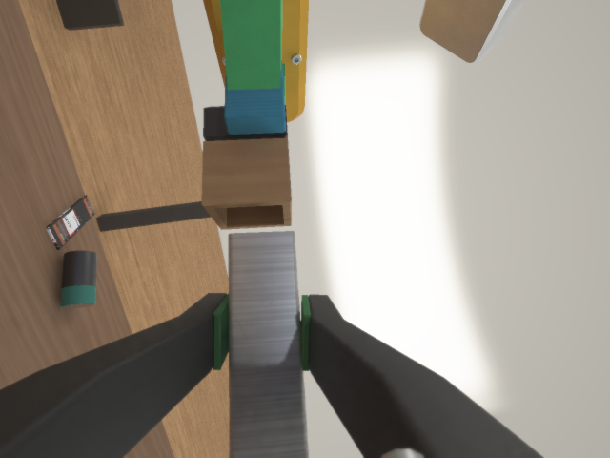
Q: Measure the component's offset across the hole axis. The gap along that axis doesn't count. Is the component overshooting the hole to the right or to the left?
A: right
